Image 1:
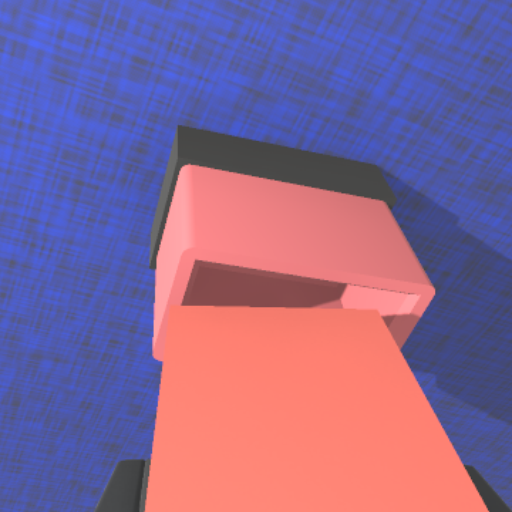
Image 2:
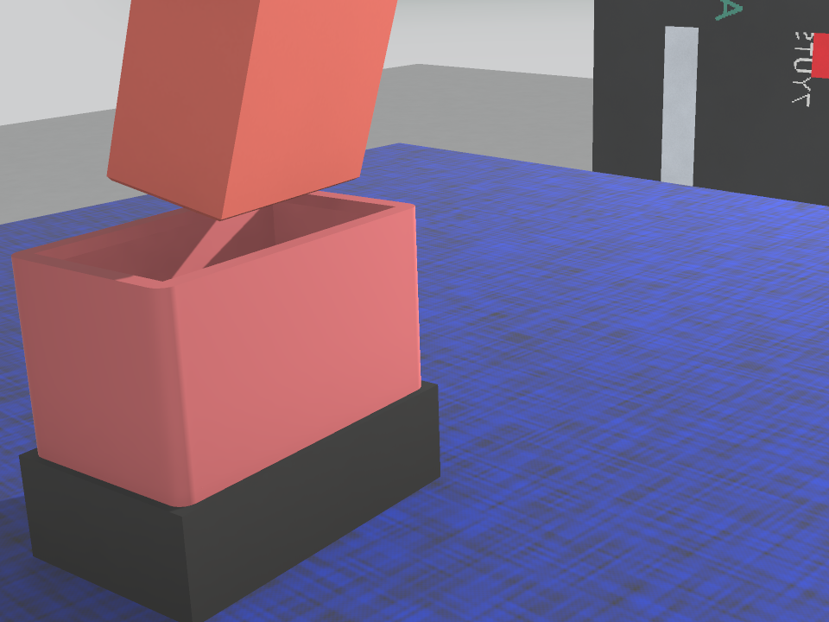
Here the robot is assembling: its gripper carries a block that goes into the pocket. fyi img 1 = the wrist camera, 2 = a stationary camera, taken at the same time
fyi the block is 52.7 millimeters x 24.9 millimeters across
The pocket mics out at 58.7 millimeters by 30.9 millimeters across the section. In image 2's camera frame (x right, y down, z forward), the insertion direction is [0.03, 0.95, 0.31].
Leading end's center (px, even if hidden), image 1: [270, 348]
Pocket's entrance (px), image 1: [291, 324]
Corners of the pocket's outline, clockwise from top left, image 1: [201, 266], [411, 299], [366, 373], [174, 348]
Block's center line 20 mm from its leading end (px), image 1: [280, 401]
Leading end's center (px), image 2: [242, 179]
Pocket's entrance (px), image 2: [224, 228]
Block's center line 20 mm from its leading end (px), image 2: [260, 80]
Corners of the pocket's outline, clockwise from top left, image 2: [49, 252], [271, 191], [381, 207], [163, 276]
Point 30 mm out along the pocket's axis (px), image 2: [211, 71]
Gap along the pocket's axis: 8.2 mm
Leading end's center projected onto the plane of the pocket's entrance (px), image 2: [245, 220]
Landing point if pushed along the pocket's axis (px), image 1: [266, 323]
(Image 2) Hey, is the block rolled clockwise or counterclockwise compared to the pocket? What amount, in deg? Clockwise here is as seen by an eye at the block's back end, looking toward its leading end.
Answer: 12° counterclockwise
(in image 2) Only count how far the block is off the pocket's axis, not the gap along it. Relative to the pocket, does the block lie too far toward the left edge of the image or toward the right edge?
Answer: It lies too far toward the right edge.
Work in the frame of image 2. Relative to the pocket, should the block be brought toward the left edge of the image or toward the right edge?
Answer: It should be brought toward the left edge.
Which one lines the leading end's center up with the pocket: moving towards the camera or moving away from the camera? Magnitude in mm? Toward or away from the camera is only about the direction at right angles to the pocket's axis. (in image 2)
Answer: 5.5 mm towards
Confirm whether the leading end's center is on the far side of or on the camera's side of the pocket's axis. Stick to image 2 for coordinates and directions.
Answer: Far side
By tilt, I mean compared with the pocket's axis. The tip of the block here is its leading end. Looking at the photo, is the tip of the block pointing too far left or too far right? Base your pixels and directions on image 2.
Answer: It's pointing too far left.
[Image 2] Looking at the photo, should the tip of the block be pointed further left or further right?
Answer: It should be pointed further right.
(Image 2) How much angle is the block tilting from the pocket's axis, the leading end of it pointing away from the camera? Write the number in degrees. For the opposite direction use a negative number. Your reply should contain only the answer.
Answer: 5
